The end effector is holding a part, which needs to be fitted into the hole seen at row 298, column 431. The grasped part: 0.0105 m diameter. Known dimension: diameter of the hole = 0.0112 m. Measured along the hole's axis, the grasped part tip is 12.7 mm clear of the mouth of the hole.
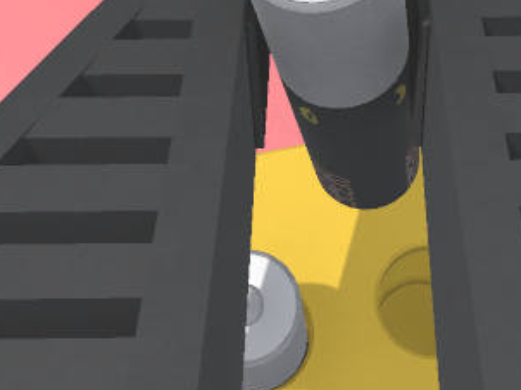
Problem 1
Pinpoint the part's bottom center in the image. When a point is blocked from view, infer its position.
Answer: (367, 158)
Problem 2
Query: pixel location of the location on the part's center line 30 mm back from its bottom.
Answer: (337, 29)
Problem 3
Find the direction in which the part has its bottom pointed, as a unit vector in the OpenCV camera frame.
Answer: [0.09, 0.49, 0.87]
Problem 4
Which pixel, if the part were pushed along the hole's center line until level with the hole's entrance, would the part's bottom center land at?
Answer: (364, 196)
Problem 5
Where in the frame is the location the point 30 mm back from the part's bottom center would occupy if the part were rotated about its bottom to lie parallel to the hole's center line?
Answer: (375, 28)
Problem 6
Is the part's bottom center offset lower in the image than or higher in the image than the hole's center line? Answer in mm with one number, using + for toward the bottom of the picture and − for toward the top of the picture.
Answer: -11
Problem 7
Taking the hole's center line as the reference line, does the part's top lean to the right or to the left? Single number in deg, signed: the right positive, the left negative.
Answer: -5
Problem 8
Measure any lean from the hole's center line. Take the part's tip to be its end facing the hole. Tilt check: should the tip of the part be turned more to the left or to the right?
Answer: left
